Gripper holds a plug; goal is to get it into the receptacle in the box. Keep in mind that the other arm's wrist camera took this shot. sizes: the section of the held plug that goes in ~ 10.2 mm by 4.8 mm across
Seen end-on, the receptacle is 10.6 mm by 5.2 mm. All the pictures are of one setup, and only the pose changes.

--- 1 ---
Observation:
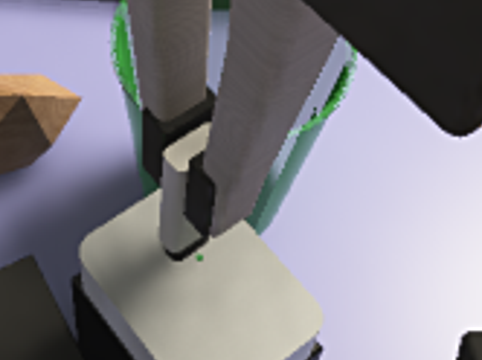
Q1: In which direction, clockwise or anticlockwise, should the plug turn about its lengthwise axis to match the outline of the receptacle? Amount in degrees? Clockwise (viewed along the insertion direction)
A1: 0°
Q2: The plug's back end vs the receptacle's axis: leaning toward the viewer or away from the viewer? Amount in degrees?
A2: 0°
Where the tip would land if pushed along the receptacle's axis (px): (186, 242)
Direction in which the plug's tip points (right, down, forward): [-0.05, 0.59, 0.81]

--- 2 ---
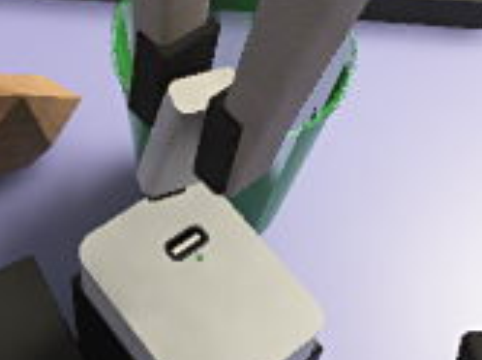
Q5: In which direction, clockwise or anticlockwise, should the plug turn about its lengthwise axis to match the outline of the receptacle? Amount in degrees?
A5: Anticlockwise, 14°
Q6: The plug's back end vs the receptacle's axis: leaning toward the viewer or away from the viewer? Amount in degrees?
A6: Toward, 5°
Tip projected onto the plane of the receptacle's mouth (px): (160, 248)
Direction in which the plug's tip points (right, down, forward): [-0.20, 0.51, 0.84]

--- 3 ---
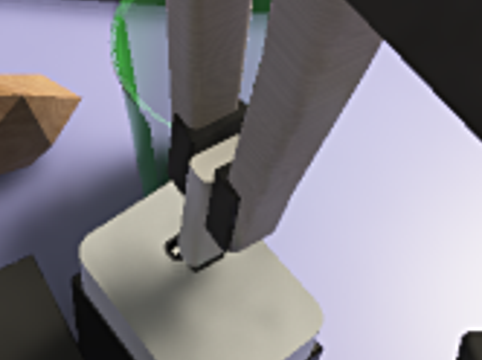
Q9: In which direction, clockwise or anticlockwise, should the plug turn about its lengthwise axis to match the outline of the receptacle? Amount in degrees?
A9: Anticlockwise, 5°
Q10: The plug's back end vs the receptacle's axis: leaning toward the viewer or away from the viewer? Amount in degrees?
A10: Away, 2°
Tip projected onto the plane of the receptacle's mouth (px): (205, 262)
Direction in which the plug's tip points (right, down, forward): [-0.07, 0.61, 0.79]

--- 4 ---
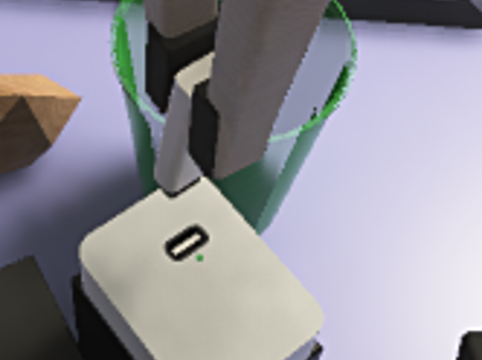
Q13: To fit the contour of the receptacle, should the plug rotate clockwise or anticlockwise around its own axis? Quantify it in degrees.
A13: Clockwise, 2°
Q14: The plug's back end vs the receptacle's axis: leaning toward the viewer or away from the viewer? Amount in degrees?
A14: 0°
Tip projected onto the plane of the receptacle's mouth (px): (176, 231)
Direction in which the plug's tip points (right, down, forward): [-0.14, 0.57, 0.81]

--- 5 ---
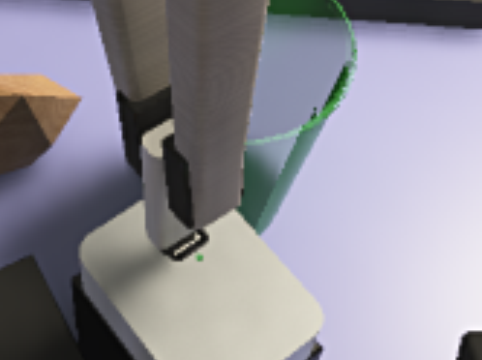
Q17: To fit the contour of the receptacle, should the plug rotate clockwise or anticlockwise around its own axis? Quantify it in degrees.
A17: Anticlockwise, 2°
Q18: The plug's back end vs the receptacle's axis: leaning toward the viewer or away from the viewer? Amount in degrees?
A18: Away, 3°
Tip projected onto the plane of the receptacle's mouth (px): (175, 250)
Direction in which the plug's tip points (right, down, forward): [0.00, 0.64, 0.77]

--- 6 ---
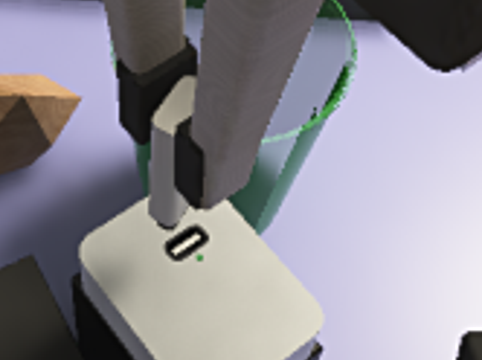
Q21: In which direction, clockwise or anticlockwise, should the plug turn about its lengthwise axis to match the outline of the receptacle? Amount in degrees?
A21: Clockwise, 22°
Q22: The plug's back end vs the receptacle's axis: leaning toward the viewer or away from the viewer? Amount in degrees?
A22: 0°
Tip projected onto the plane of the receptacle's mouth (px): (171, 246)
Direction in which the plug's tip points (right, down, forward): [-0.05, 0.59, 0.81]

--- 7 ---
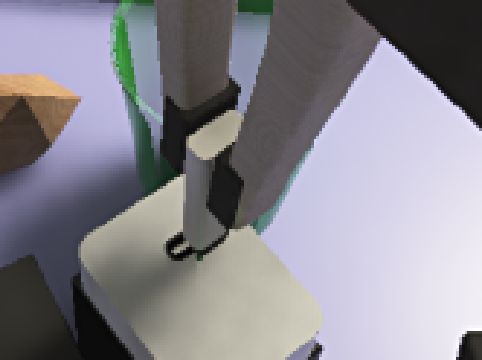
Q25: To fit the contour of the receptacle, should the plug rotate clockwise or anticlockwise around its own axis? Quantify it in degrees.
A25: Clockwise, 3°
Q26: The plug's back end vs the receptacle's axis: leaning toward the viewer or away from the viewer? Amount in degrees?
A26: Away, 3°
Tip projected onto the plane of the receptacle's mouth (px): (209, 245)
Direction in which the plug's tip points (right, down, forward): [-0.02, 0.64, 0.77]

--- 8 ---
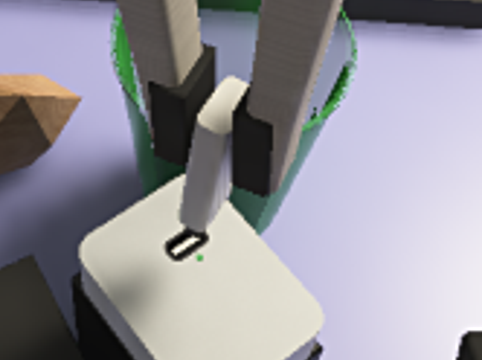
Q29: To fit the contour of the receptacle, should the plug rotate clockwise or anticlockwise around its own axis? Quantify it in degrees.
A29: Clockwise, 22°
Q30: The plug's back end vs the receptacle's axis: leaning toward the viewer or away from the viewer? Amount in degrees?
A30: Away, 3°
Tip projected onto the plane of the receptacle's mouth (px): (195, 255)
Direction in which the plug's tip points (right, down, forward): [-0.11, 0.62, 0.78]
